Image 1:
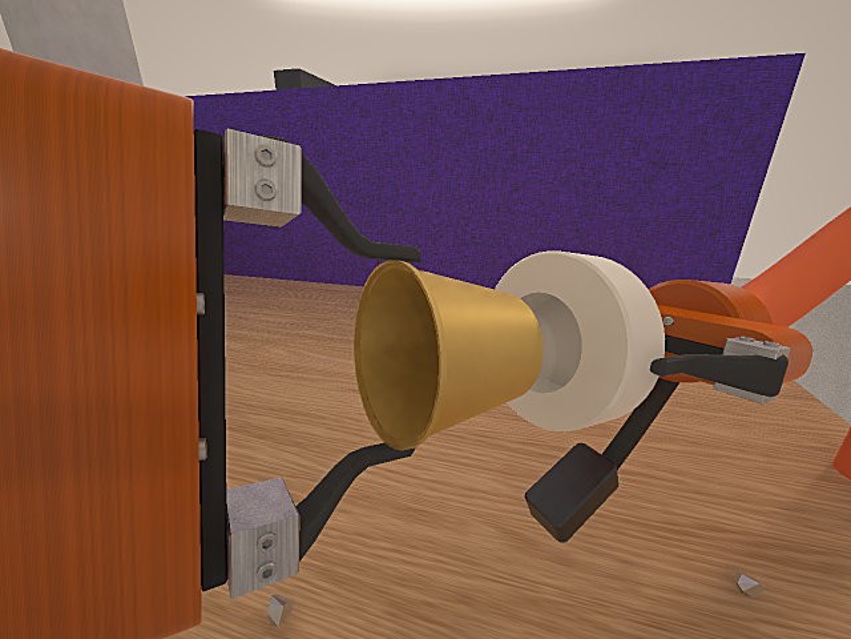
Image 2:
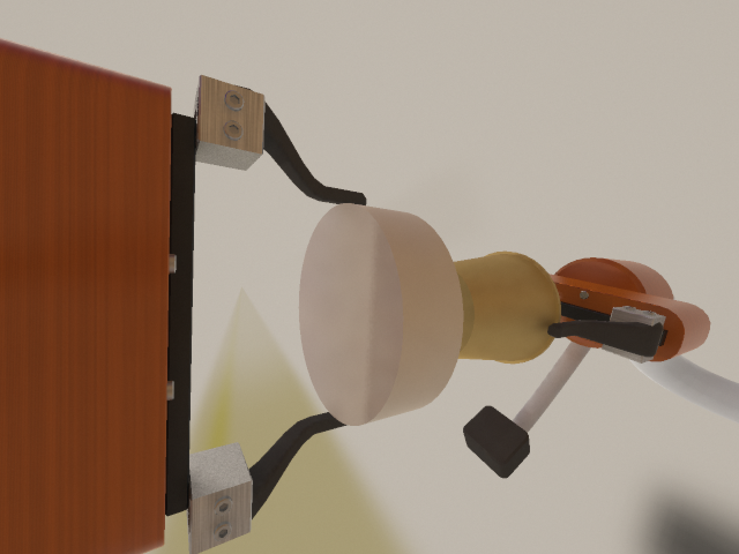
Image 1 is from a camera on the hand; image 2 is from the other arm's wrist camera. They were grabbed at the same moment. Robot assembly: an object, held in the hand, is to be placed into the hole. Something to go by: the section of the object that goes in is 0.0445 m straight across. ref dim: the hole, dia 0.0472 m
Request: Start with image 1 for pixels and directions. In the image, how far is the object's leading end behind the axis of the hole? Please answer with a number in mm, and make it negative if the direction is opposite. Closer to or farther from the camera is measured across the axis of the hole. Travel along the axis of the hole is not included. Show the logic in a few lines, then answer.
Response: Image 1: leading end at (500, 345), hole at (536, 342)
Image 2: leading end at (436, 310), hole at (392, 304)
Let g be the gap along the axis, d the offset away from image 1's camera, and s the offset downward in image 1
s ≈ 0.2 mm
In image 1 it looks 14.7 mm out along the axis: 0.65 g + 0.76 d = 14.7
In image 2 it looks 4.0 mm across the axis (down is positive): -0.87 d + 0.48 s = 4.0
Solving: g = 27.9 mm, d = -4.5 mm
=> -4.5

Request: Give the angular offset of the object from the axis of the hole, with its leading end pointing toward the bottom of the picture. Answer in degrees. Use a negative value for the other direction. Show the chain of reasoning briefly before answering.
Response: Leading end at (500, 345)
50 mm back along its center line: (394, 353)
If it were straight, that would be at (394, 353)
The difference has a component of 0.0 px toward the bottom of the picture
At about 2.91 px/mm, that's 0.0 / 2.91 = 0.0 mm
Its tail end leans asin(0.0 / 50) = 0° that way
=> 0
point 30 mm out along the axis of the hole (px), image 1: (489, 345)
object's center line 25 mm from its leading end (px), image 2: (471, 308)
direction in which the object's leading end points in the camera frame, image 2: [-0.84, -0.01, -0.54]
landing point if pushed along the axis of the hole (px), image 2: (389, 313)
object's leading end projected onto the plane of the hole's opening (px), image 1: (544, 342)
